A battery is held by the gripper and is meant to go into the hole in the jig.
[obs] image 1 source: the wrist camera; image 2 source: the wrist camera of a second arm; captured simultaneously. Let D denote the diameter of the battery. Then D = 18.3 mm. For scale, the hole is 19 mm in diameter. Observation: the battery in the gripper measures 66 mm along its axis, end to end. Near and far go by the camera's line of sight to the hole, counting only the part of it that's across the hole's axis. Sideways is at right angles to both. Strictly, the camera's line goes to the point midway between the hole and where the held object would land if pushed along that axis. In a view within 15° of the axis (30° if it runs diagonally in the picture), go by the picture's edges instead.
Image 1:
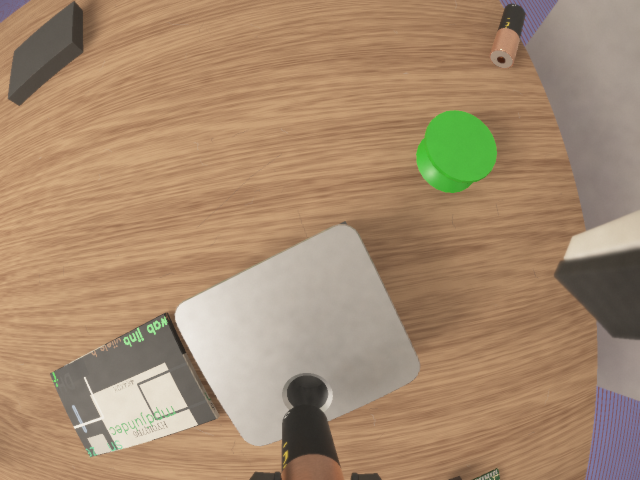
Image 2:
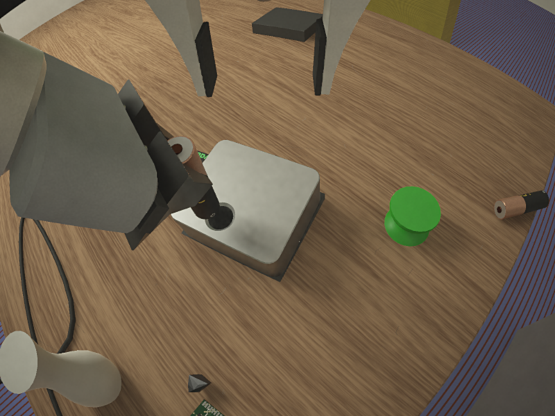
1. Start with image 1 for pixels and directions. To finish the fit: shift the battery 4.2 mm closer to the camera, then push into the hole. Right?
Not yet. Swing the battery's back end 5 deg left and 3 deg farther from the camera, pivoting on its leading end. Then make that move, and slide it straight in.
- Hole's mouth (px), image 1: [307, 395]
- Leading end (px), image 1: [305, 423]
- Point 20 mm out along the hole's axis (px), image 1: [305, 416]
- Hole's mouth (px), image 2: [219, 216]
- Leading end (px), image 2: [206, 206]
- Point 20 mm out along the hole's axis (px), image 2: [211, 202]
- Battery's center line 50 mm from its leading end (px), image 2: [185, 166]
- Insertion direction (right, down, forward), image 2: [0.11, 0.46, 0.88]
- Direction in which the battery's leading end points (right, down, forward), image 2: [0.01, 0.42, 0.91]
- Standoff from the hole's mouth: 18.9 mm
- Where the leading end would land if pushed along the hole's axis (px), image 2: [214, 219]
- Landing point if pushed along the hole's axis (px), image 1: [306, 403]
